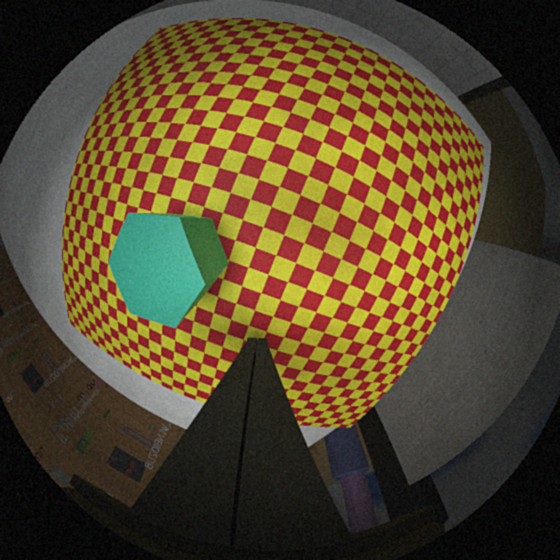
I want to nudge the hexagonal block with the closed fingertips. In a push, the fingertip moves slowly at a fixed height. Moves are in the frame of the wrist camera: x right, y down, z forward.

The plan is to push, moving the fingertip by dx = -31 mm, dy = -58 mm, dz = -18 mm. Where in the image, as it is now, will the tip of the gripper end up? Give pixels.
(199, 254)

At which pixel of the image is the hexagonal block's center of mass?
(169, 262)

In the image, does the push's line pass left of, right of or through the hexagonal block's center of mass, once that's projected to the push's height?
Right of it

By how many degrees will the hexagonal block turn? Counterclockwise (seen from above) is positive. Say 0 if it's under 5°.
21
